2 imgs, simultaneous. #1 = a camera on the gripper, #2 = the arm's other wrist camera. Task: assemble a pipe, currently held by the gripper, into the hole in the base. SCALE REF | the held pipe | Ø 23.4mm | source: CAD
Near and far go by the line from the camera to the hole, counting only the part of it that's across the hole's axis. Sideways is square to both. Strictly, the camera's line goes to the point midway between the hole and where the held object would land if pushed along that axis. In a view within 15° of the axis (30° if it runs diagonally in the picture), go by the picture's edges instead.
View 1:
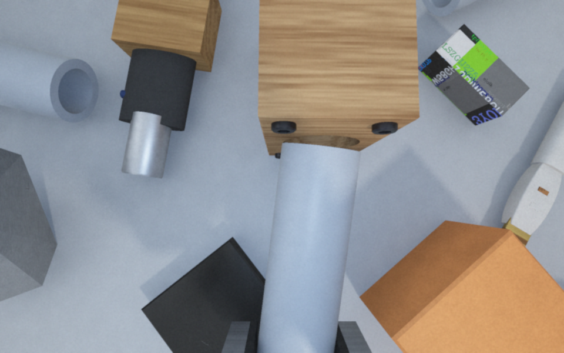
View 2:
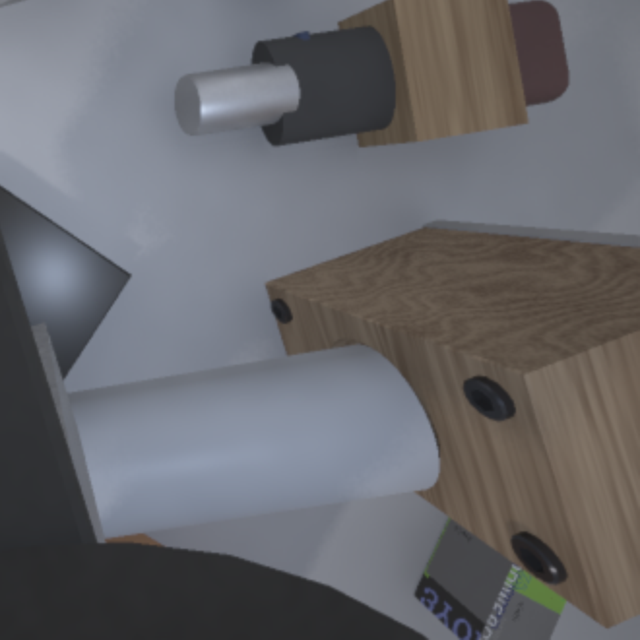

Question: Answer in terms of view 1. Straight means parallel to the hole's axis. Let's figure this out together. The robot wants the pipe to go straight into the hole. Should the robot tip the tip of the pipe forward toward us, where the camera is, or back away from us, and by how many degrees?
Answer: Back away from us, 6 degrees.
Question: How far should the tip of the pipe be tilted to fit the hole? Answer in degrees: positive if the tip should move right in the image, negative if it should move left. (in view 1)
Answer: -8°
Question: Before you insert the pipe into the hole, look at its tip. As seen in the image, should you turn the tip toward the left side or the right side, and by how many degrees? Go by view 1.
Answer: The left side, 8 degrees
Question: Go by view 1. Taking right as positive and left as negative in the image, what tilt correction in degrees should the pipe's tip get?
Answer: -8°
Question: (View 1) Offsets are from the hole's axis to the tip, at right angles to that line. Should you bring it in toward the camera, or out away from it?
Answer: Out away from it
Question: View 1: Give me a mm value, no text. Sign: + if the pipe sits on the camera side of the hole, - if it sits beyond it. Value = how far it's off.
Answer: 4
